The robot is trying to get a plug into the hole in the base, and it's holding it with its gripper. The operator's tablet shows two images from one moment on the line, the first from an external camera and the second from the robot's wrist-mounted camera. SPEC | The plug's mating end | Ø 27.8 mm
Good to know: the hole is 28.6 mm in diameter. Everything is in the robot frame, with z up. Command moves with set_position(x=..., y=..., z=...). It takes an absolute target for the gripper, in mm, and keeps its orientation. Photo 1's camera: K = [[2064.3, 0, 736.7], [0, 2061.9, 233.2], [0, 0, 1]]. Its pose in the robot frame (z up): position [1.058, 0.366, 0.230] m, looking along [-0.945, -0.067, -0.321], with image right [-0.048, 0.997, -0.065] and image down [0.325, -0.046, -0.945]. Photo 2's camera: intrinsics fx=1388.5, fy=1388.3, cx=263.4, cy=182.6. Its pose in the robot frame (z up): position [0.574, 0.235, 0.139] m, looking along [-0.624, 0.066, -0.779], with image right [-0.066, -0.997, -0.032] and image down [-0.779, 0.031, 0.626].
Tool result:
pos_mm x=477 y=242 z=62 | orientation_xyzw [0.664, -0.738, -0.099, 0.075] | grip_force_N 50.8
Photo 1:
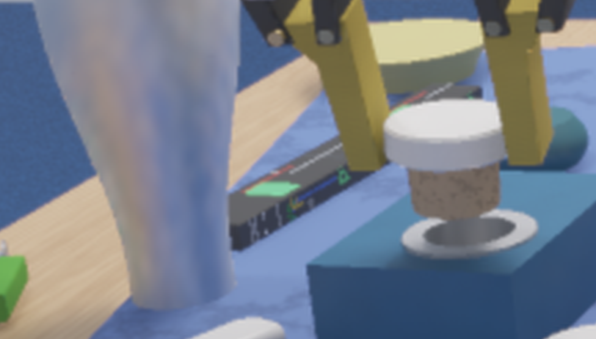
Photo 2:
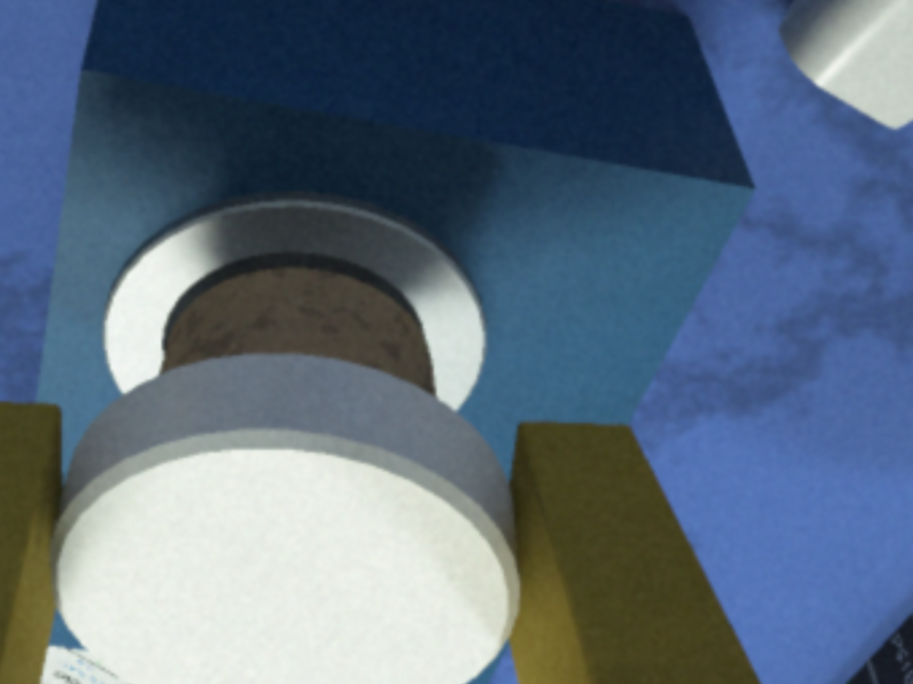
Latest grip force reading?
50.8 N
